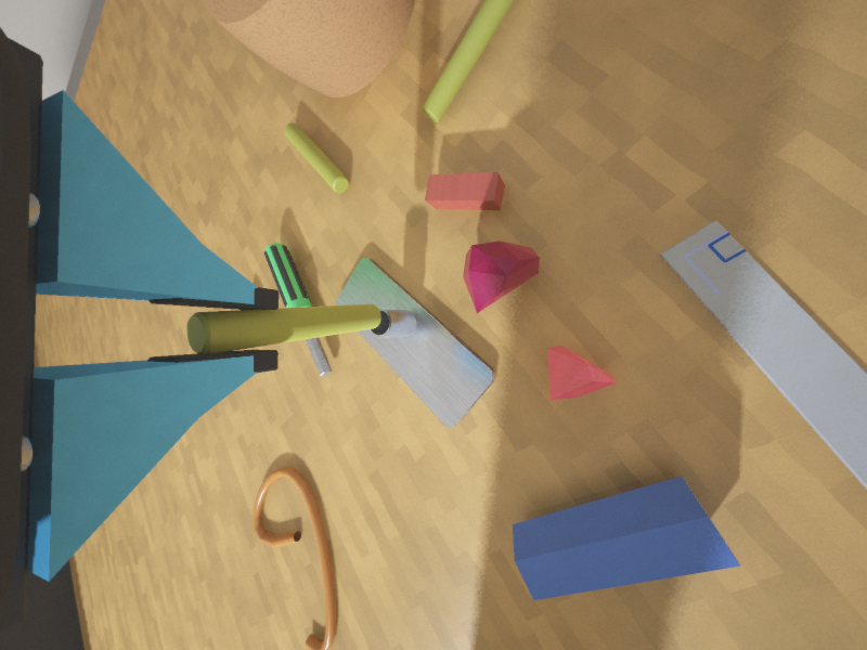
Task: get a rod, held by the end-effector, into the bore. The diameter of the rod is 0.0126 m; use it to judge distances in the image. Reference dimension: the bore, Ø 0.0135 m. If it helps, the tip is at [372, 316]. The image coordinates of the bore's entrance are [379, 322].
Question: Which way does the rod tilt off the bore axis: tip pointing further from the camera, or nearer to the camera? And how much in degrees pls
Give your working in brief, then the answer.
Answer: If it were straight, the rod would be seen about 39° from end-on
It's seen about 41° from end-on
Its tail end leans 41 - 39 = 2° further from the camera, so its tip points nearer to the camera
=> Nearer, 2°
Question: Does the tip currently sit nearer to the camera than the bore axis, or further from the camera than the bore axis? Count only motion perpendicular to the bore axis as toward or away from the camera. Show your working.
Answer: Tip at [372, 316], bore at [379, 322]
Gap along the axis ≈ 9.0 mm
Pushed straight in, it lands at [383, 316]
Its miss has a component of 4.0 px nearer to the camera
Scale that way ≈ 1.51 px/mm
Offset = 4.0 / 1.51 = 2.6 mm
=> Nearer
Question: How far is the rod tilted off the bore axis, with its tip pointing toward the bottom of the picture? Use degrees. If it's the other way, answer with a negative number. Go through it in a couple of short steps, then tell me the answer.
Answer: Tip at [372, 316]
50 mm back along its center line: [280, 325]
If it were straight, that would be at [283, 310]
The difference has a component of 14.8 px toward the bottom of the picture
At about 2.78 px/mm, that's 14.8 / 2.78 = 5.3 mm
Its tail end leans asin(5.3 / 50) = 6° that way, so its tip points toward the top of the picture
=> -6
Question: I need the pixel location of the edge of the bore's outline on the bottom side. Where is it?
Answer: [378, 335]
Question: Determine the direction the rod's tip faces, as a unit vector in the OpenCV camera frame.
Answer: [0.49, -0.08, 0.87]
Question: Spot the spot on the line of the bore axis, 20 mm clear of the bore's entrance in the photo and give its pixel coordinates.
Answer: [353, 321]
